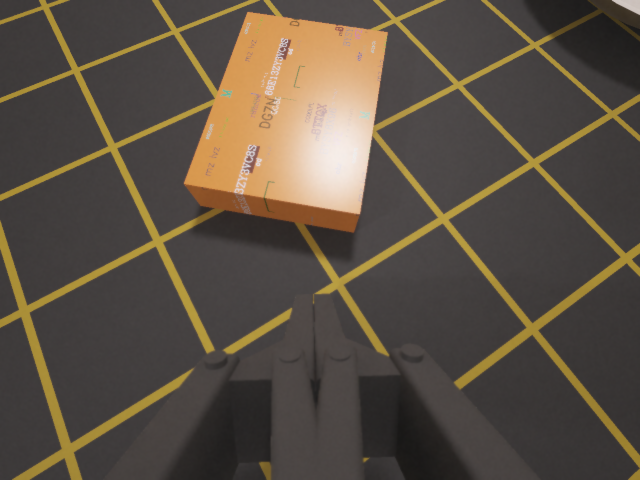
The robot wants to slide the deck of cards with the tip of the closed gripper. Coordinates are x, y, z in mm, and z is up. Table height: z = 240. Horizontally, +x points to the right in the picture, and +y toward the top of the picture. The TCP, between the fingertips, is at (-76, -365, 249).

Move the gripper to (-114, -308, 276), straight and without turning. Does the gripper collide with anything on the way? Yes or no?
No
